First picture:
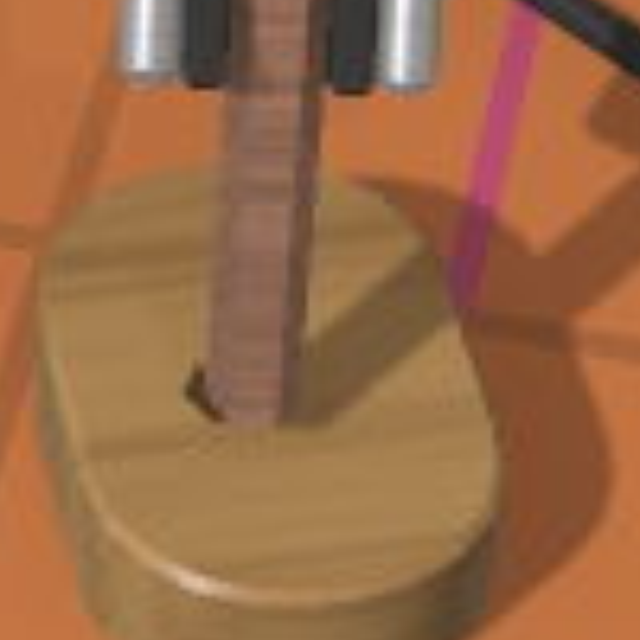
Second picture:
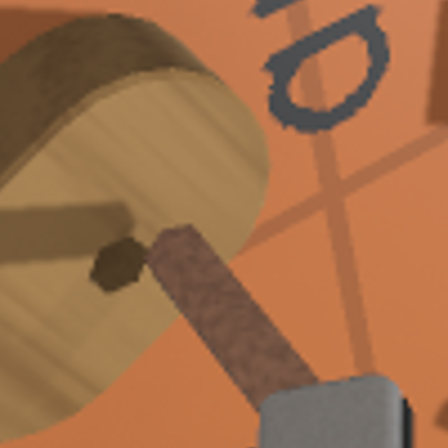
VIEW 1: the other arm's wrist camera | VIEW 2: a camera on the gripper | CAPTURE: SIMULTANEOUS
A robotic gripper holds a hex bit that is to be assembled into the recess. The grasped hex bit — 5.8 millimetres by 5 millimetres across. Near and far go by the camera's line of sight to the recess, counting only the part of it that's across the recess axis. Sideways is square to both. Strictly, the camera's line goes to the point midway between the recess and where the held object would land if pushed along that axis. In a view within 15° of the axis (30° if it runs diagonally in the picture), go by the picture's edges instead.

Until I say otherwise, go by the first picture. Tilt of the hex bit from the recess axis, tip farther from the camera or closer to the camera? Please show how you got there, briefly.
If it were straight, the hex bit would be seen about 43° from end-on
It's seen about 45° from end-on
Its back end leans 45 - 43 = 2° farther from the camera, so its tip points closer to the camera
Answer: Closer
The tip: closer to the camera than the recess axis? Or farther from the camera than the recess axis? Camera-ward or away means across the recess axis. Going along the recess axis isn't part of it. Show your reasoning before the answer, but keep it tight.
The first picture: tip at (252, 401), recess at (229, 388)
The second picture: tip at (172, 249), recess at (119, 265)
Let g be the gap along the axis, d the offset away from the first picture's camera, and s the offset to the right in the first picture
s ≈ 1.4 mm
In the first picture it looks -0.6 mm out along the axis: 0.68 g + 0.73 d = -0.6
In the second picture it looks 4.3 mm across the axis (right is positive): -0.99 d + 0.15 s = 4.3
Solving: g = 3.6 mm, d = -4.1 mm
Answer: Closer
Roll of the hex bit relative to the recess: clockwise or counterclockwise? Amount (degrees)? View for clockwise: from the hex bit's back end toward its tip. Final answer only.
13 degrees clockwise
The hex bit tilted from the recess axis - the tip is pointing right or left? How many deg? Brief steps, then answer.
Tip at (252, 401)
30 mm back along its center line: (278, 27)
If it were straight, that would be at (279, 42)
The difference has a component of 2.8 px left
At about 17.77 px/mm, that's 2.8 / 17.77 = 0.2 mm
Its back end leans asin(0.2 / 30) = 0° that way
Answer: 0 degrees
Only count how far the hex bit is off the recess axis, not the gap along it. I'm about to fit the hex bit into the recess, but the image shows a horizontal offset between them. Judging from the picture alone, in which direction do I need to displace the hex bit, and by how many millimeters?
Left, 1.4 mm.
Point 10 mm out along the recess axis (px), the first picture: (237, 278)
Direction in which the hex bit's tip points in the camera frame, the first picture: [0.01, 0.73, 0.68]
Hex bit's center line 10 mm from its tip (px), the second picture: (226, 318)
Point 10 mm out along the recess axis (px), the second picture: (174, 331)
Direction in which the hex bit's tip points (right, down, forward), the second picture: [-0.51, -0.45, 0.73]
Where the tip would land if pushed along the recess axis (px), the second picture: (153, 227)
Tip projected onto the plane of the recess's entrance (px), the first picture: (249, 438)
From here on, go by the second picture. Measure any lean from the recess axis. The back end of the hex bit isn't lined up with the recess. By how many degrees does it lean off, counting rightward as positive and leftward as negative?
-2°
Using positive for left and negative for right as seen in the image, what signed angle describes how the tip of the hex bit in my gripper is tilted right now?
-2°
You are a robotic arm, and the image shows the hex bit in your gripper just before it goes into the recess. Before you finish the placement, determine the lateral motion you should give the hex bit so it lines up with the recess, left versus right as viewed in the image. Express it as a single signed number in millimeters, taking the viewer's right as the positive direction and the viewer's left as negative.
-4.3 mm
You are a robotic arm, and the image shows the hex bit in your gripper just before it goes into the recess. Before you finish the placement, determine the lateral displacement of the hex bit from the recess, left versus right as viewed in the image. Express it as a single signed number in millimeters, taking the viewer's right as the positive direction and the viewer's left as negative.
+4.3 mm
